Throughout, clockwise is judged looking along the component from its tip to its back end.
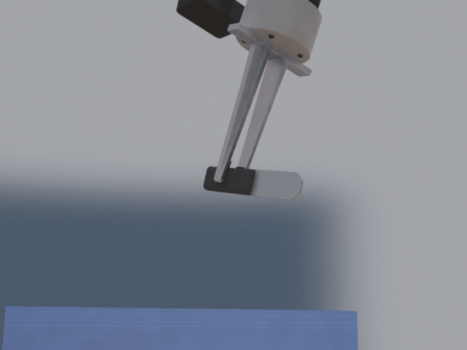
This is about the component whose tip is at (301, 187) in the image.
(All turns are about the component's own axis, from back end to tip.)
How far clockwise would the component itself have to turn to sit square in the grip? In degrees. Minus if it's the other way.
6.6
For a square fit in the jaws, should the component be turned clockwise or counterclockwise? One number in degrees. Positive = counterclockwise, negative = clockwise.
-6.6
